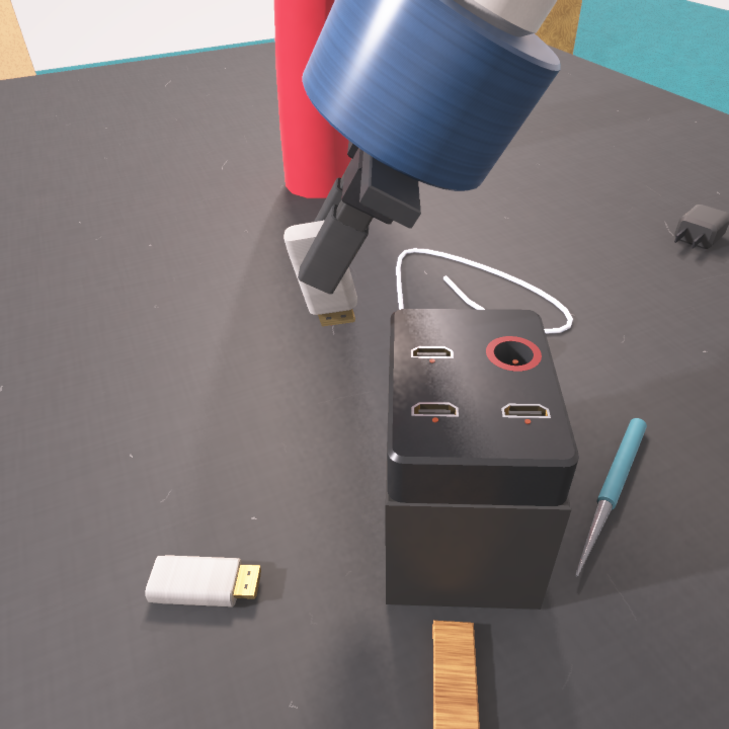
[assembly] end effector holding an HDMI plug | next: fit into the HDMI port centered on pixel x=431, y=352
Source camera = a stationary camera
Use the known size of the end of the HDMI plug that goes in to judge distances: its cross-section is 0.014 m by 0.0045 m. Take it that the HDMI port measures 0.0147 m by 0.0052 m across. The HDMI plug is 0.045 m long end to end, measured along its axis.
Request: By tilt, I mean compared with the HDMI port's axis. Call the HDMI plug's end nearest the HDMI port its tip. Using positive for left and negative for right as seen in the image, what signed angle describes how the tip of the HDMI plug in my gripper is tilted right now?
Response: -10°
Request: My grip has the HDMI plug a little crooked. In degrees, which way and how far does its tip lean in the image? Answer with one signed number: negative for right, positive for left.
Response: -10°
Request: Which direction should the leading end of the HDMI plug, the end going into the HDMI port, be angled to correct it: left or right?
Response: left
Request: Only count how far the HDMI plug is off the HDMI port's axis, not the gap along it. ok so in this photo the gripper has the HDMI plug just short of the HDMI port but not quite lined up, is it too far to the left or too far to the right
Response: too far to the left
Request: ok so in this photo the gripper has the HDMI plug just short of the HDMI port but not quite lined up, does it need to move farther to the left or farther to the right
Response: farther to the right
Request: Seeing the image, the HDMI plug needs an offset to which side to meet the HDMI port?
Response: The right
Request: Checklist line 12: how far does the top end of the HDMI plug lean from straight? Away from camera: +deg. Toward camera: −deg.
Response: -6°
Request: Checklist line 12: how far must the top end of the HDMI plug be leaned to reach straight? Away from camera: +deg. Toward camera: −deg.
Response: 6°
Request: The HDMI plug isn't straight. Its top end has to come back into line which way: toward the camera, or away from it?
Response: away
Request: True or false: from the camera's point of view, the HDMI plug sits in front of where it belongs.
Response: False
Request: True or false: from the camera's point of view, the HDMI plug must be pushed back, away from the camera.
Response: False
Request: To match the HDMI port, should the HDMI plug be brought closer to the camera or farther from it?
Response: Closer
